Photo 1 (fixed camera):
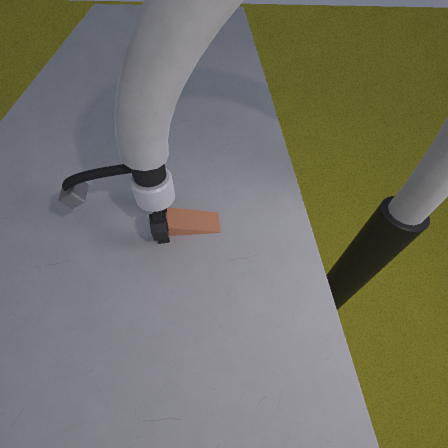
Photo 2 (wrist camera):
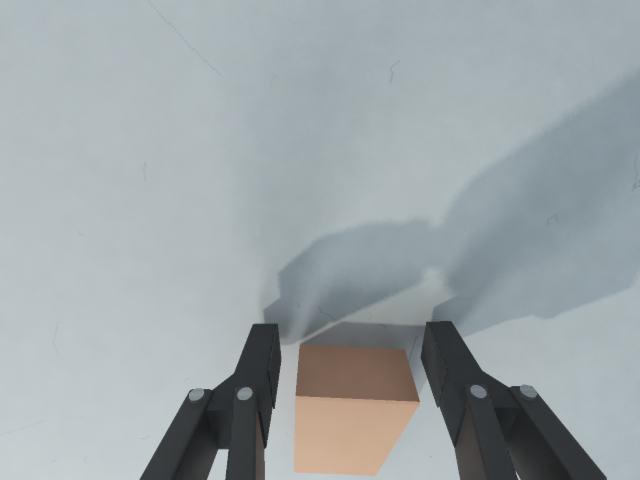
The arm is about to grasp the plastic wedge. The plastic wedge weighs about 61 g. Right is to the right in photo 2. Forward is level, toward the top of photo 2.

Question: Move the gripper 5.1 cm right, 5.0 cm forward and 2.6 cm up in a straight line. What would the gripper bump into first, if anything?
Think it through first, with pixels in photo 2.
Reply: Path of the gripper's tip: [351, 341] to [551, 278]
Height above the table: 0.6 cm to 3.2 cm
Nothing is in the way.
Answer: Nothing
